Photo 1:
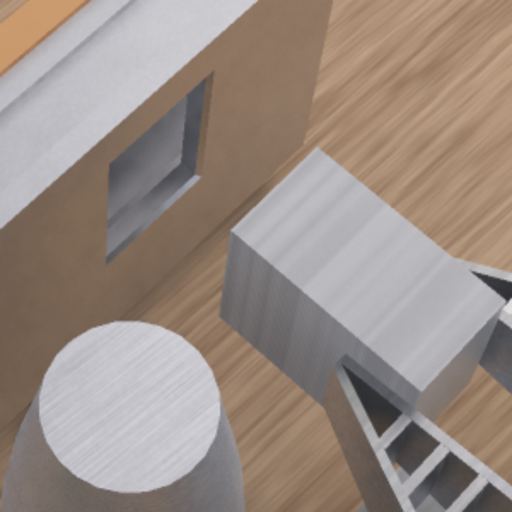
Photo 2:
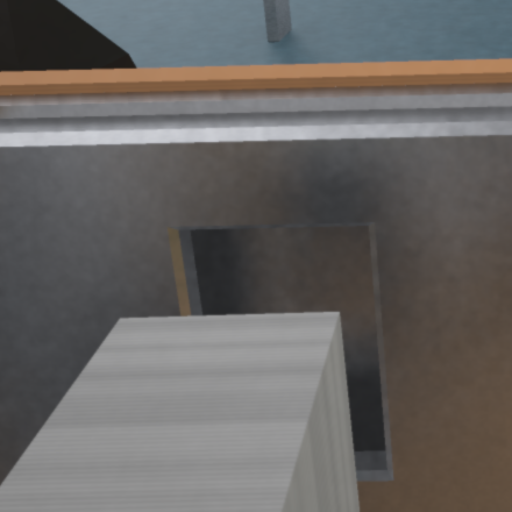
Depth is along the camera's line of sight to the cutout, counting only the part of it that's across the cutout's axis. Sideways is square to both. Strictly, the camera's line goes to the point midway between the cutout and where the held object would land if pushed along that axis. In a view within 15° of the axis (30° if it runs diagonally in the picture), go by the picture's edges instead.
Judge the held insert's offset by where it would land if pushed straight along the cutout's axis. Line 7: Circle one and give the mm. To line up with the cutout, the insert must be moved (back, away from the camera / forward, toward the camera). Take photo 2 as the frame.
Back, away from the camera, 5.5 mm
